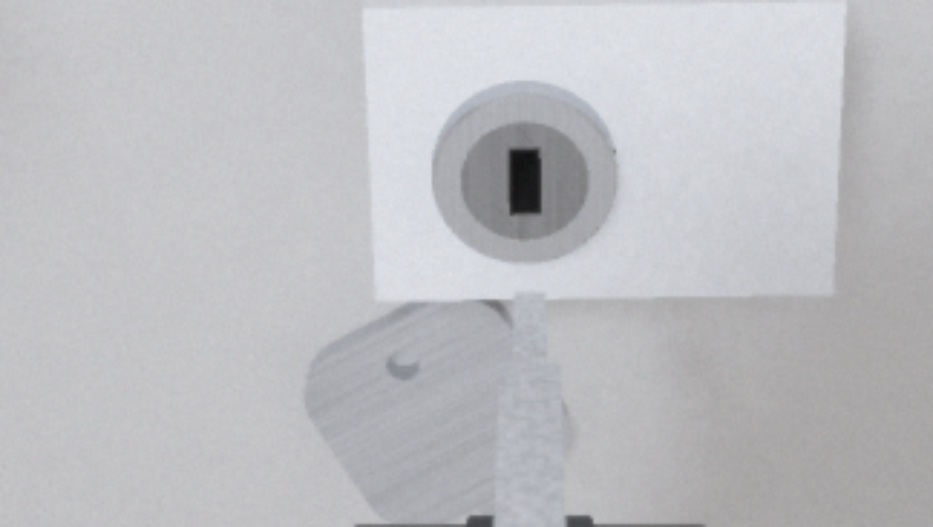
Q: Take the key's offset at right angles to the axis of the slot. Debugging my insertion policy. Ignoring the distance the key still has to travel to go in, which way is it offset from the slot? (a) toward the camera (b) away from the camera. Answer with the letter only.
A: a

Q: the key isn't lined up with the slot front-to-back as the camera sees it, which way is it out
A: forward, toward the camera

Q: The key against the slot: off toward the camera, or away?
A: toward the camera

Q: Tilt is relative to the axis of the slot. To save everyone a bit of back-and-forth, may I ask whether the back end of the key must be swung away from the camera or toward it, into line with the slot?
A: Away

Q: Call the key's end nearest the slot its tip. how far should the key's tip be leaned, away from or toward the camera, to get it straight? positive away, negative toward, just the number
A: -2°

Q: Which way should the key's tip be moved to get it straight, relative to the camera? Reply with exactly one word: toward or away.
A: toward
